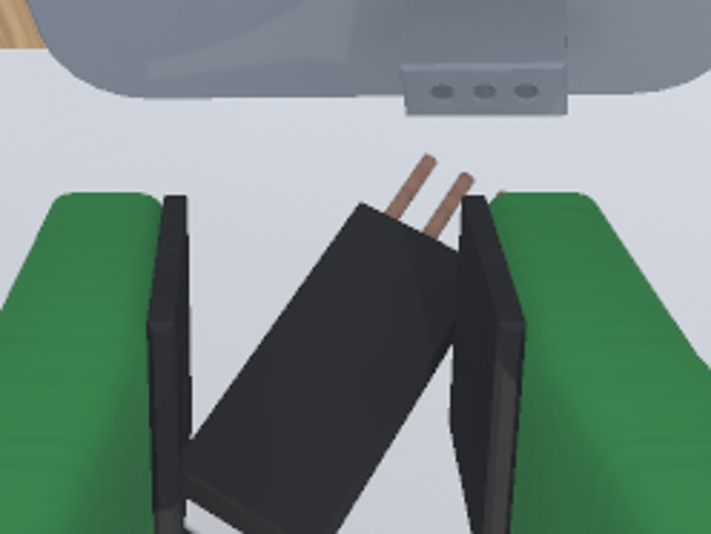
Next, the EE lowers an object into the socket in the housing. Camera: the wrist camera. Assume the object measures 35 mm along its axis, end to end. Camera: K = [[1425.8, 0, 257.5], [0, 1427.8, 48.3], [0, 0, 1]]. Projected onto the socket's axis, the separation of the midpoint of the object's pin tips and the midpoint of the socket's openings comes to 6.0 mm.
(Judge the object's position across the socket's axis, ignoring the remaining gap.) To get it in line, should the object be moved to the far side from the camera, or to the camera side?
To the camera side, 3.9 mm.

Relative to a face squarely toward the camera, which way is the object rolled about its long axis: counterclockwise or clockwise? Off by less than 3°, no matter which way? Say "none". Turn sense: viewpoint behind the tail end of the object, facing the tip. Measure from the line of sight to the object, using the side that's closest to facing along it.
Counterclockwise

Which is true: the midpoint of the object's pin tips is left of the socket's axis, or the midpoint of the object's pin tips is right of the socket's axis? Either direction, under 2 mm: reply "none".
none

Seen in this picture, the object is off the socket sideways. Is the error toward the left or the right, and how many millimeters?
Toward the left, 1.1 mm

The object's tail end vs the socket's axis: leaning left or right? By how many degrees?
Left, 25°

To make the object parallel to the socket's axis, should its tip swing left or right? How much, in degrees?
Left, 25°

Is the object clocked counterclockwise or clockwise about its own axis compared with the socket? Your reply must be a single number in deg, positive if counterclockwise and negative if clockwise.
-10

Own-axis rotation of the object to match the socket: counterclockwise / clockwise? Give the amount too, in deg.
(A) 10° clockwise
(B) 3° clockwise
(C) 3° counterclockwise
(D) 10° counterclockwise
D
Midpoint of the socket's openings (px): [483, 93]
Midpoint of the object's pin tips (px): [467, 177]
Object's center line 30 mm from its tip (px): [277, 465]
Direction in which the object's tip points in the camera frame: [0.54, -0.64, 0.55]
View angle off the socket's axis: 50°
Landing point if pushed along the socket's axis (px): [469, 122]
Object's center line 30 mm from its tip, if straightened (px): [453, 521]
